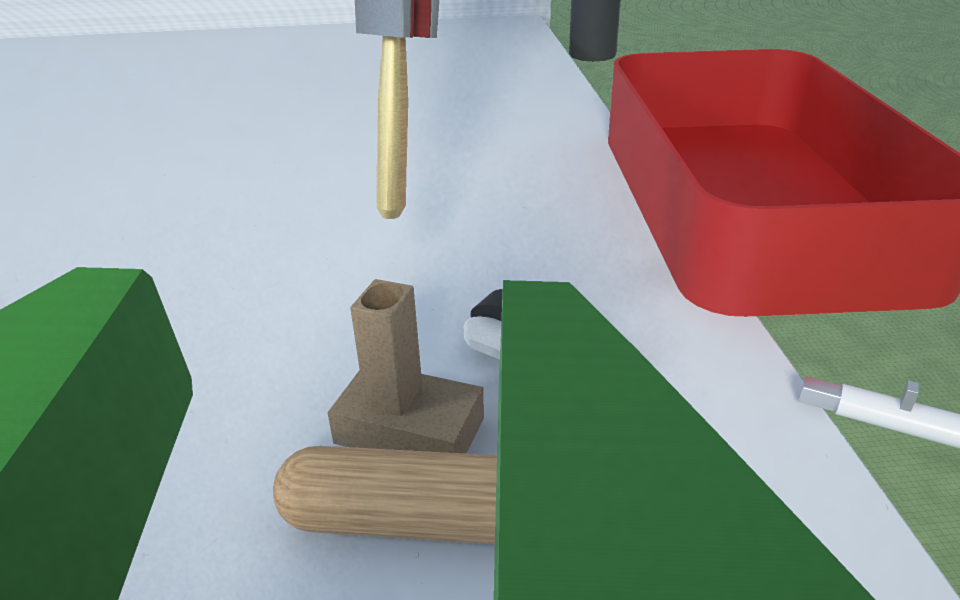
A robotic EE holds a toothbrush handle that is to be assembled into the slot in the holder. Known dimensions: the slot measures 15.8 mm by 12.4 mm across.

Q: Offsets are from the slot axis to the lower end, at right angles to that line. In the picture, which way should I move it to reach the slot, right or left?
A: left

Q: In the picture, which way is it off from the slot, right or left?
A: right

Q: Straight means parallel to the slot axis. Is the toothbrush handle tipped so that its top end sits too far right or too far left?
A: right

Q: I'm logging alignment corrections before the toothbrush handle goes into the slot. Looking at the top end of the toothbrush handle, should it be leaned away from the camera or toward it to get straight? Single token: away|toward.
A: toward

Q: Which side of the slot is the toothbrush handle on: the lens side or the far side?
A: the far side

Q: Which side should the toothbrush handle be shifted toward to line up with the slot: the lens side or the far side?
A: the lens side

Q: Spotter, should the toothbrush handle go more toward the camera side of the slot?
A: Yes
